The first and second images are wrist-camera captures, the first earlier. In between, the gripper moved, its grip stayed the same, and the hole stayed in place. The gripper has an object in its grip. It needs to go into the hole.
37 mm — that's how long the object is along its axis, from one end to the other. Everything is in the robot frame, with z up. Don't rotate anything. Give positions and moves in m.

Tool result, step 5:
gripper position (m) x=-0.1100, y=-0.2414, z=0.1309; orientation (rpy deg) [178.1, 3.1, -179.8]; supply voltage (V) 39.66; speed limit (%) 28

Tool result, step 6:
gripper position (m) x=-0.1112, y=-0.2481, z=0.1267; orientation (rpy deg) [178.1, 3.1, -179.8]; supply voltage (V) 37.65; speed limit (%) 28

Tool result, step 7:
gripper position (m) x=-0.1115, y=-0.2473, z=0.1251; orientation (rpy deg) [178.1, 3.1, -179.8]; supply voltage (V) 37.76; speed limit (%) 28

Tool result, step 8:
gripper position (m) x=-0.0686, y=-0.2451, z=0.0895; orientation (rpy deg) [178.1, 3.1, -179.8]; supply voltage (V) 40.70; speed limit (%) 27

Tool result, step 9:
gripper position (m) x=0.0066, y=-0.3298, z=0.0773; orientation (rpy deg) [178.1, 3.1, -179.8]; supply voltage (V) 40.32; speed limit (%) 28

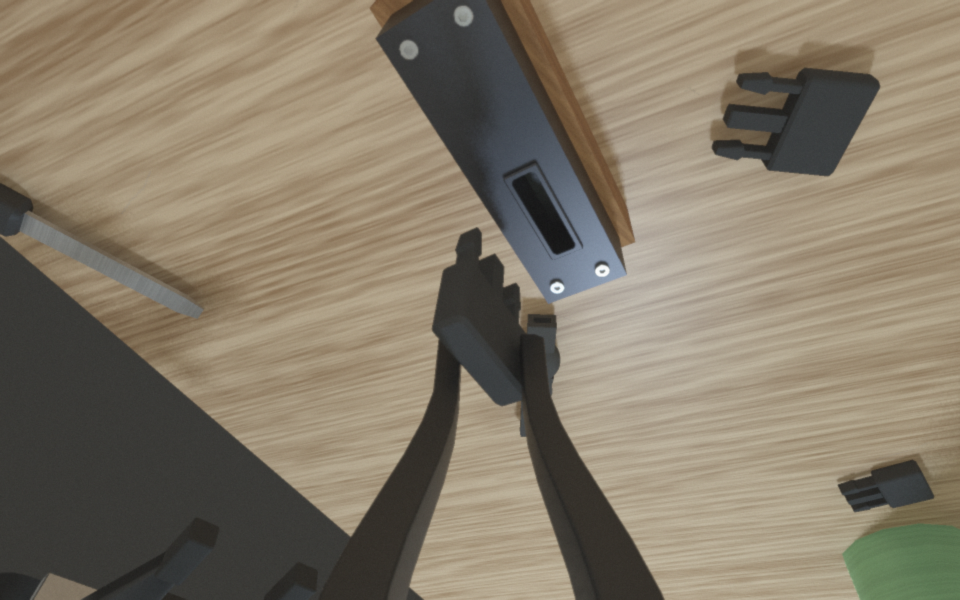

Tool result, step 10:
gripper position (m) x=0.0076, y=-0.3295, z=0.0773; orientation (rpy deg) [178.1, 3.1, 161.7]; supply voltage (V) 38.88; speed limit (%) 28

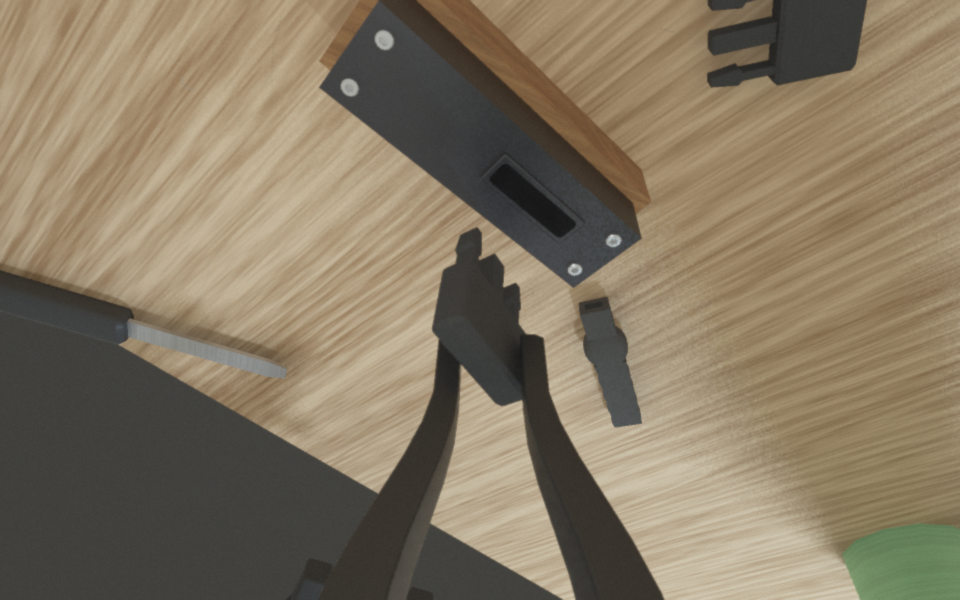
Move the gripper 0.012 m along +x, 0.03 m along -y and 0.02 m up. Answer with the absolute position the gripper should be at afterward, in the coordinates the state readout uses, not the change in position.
x=0.0196, y=-0.3595, z=0.0973
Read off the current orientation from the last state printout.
[178.1, 3.1, 161.7]
